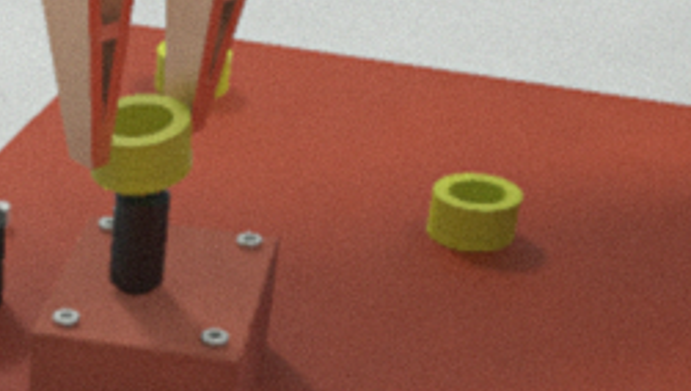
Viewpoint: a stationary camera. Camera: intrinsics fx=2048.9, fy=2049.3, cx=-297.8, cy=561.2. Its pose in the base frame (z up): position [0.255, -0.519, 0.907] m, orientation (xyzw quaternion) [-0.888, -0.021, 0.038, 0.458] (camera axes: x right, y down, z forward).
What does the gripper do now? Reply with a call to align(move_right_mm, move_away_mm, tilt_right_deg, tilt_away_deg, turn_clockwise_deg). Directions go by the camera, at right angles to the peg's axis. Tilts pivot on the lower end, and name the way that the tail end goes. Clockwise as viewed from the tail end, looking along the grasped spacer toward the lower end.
align(0.7, 0.2, 7, 6, 0)
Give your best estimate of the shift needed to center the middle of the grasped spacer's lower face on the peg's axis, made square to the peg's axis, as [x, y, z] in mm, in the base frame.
[0.7, 0.1, 0.0]
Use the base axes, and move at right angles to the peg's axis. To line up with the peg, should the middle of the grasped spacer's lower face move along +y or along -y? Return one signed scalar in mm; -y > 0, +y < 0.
-0.1
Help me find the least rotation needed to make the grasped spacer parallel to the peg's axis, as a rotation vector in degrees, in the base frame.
[-5, 8, 0]
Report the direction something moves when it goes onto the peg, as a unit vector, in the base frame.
[0.00, 0.00, -1.00]
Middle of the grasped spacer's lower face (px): [141, 168]
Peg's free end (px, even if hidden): [143, 185]
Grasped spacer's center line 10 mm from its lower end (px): [138, 122]
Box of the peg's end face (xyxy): [125, 177, 161, 192]
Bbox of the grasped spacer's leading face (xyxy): [91, 143, 192, 194]
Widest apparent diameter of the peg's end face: 36 px
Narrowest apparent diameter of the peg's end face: 15 px
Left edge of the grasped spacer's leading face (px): [91, 171]
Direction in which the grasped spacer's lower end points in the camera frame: [0.19, 0.75, 0.63]
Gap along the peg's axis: 3.5 mm
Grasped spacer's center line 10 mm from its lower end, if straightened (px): [145, 119]
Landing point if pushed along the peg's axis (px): [140, 185]
